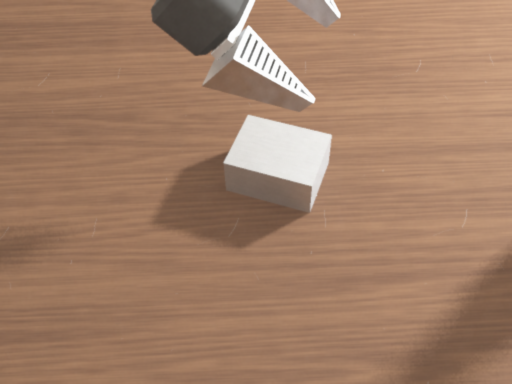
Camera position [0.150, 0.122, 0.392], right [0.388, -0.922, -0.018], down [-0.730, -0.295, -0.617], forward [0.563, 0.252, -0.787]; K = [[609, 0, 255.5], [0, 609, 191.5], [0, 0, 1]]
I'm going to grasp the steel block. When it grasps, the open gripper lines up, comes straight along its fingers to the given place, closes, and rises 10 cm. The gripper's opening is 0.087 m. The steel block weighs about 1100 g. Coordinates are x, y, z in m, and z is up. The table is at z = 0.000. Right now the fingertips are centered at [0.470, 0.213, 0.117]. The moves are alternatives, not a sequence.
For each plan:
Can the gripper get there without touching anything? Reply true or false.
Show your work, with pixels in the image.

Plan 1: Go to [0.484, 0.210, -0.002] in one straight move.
Path of the gripper's tip: [321, 60] to [320, 160]
Height above the table: 0.117 m to -0.002 m
After 0.079 m, a finger hits the steel block at [302, 177].
Answer: false

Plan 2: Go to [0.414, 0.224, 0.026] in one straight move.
Path of the gripper's tip: [321, 60] to [275, 195]
Height above the table: 0.117 m to 0.026 m
After 0.093 m, a finger hits the steel block at [289, 138].
Answer: false
